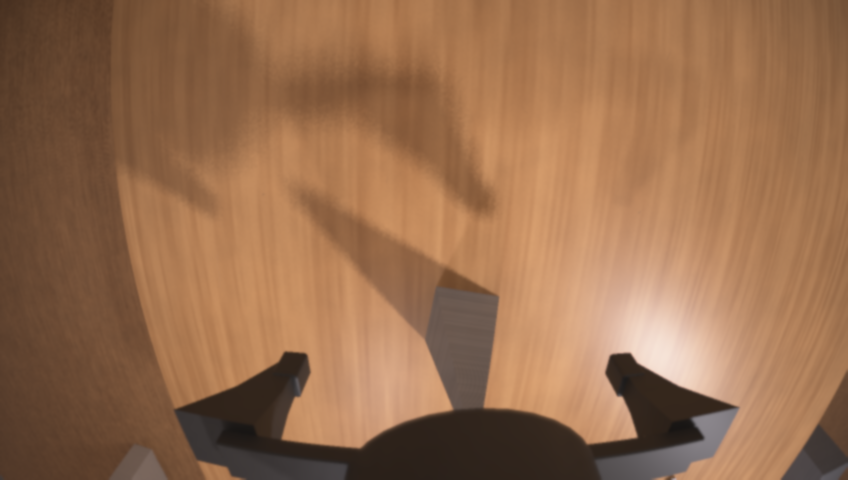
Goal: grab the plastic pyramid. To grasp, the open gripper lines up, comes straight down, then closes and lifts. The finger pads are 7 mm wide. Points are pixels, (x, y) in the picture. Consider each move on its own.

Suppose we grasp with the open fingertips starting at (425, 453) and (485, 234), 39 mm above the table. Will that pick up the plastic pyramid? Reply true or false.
true

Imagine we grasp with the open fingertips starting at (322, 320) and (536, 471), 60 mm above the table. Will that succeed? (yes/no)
no

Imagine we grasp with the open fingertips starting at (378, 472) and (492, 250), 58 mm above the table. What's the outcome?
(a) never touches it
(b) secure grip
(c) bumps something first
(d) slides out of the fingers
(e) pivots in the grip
a

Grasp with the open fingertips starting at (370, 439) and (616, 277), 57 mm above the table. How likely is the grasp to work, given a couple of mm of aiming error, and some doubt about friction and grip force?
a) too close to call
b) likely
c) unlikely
c

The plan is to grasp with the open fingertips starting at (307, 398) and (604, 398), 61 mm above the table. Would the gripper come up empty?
No

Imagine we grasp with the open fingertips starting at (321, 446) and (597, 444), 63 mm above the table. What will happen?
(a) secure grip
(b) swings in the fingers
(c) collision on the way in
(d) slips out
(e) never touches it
e

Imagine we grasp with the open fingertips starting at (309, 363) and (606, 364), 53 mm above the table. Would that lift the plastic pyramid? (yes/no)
no

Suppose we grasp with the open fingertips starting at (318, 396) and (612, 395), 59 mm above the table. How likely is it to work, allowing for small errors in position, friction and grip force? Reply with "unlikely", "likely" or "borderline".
likely
